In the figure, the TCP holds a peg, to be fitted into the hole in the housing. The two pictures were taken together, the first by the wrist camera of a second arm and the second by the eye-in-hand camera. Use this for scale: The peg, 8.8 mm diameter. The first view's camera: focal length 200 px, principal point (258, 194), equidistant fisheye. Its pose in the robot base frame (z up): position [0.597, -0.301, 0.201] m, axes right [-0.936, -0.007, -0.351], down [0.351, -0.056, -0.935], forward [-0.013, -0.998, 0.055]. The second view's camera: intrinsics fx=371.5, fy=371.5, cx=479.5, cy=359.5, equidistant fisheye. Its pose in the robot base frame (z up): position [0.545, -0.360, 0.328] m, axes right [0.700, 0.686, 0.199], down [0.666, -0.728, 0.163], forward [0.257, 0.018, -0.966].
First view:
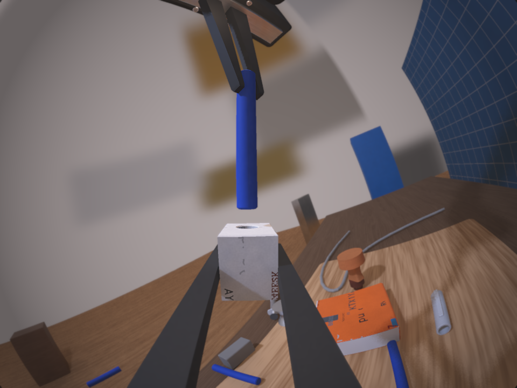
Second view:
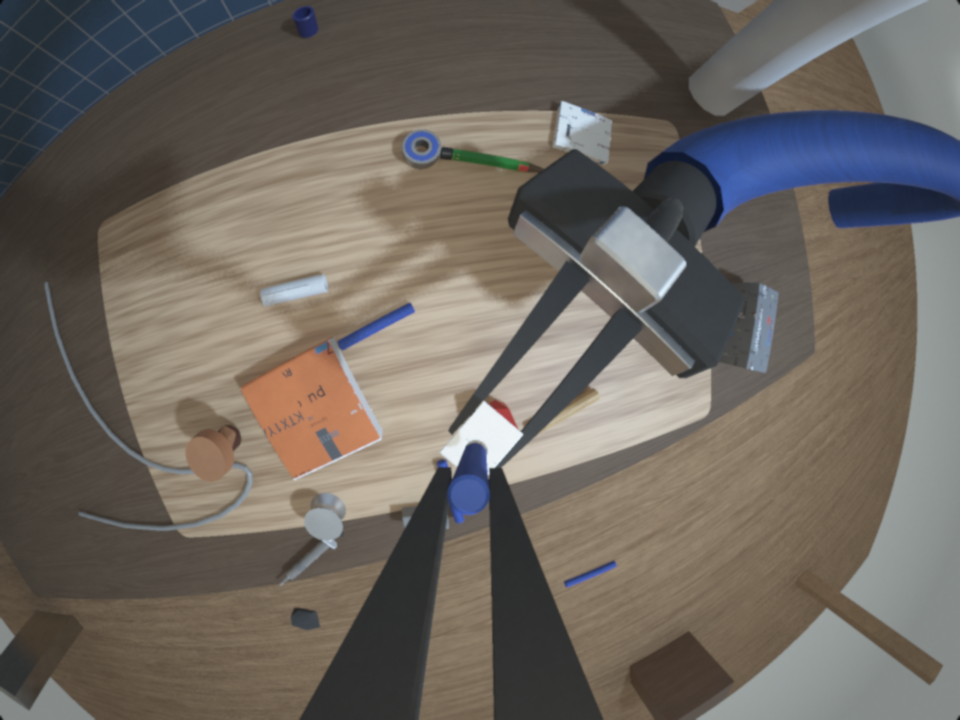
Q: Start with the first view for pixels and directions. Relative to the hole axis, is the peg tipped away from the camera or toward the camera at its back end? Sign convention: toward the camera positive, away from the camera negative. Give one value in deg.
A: 0
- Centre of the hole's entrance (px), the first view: (247, 226)
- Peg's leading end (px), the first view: (247, 208)
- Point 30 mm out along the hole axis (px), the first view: (246, 156)
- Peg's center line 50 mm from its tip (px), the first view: (246, 98)
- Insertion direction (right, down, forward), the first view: [0.02, 1.00, 0.00]
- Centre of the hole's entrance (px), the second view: (475, 451)
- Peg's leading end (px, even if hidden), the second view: (474, 453)
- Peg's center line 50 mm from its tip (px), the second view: (470, 481)
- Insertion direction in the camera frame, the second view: [0.01, 0.11, 0.99]
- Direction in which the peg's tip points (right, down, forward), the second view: [0.01, 0.11, 0.99]
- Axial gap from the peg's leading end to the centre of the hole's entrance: 7.6 mm
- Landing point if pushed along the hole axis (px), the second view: (475, 451)
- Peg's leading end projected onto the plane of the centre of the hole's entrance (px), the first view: (247, 226)
